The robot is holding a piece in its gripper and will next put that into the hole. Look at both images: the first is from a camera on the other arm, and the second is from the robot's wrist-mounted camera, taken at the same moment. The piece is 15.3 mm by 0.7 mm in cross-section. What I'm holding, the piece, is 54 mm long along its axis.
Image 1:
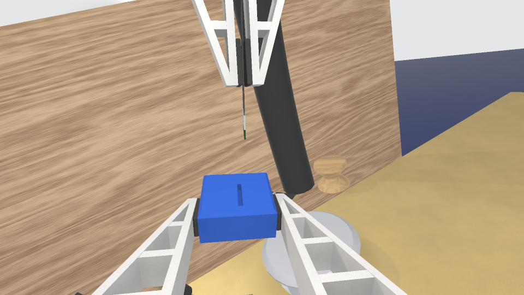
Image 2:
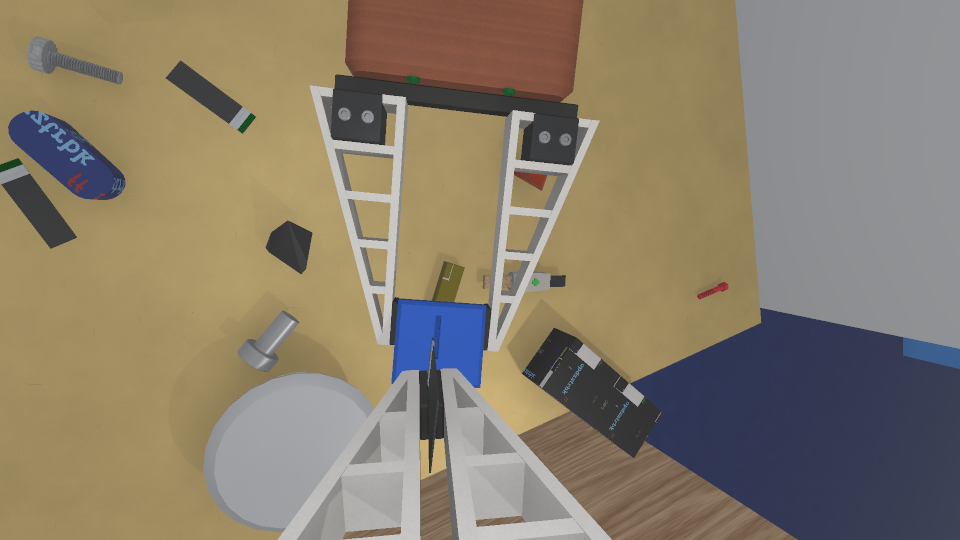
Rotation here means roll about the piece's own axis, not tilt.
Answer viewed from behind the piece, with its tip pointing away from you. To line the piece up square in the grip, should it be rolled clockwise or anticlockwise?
anticlockwise
